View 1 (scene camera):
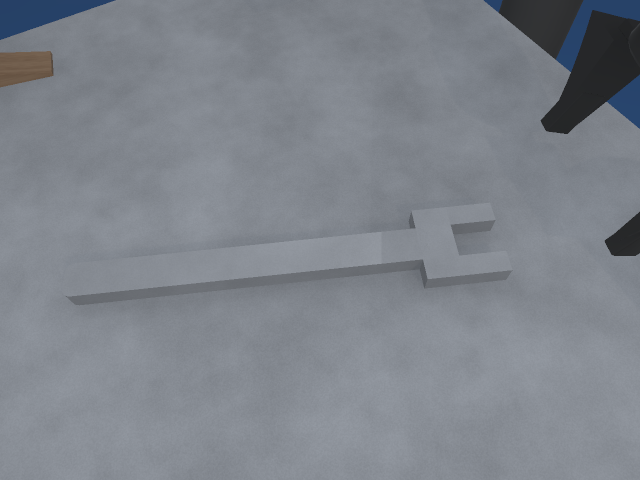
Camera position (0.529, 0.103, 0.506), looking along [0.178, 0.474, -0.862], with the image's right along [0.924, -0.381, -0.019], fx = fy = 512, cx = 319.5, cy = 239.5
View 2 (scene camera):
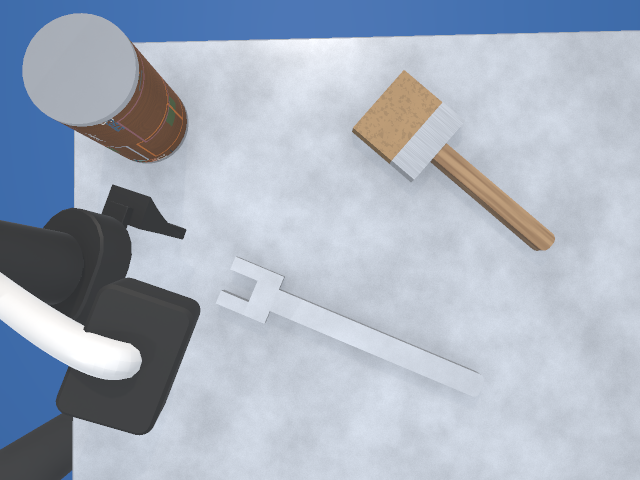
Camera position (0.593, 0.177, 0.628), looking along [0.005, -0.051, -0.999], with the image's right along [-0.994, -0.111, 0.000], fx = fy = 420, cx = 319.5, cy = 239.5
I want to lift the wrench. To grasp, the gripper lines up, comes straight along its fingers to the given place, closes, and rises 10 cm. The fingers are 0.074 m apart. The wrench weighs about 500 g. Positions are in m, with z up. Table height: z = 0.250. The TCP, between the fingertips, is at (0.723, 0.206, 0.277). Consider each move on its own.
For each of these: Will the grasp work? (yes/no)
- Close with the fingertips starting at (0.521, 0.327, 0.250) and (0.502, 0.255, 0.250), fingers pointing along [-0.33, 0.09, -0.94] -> no
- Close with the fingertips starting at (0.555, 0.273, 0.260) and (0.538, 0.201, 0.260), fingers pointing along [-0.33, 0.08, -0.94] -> yes
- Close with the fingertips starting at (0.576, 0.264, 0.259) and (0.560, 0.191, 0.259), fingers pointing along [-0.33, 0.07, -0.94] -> yes
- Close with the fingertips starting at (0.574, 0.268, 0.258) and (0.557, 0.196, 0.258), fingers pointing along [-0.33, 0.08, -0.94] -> yes
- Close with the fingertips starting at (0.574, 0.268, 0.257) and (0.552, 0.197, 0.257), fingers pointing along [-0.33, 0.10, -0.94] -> yes
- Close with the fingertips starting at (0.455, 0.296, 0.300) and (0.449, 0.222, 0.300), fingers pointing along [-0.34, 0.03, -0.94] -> no
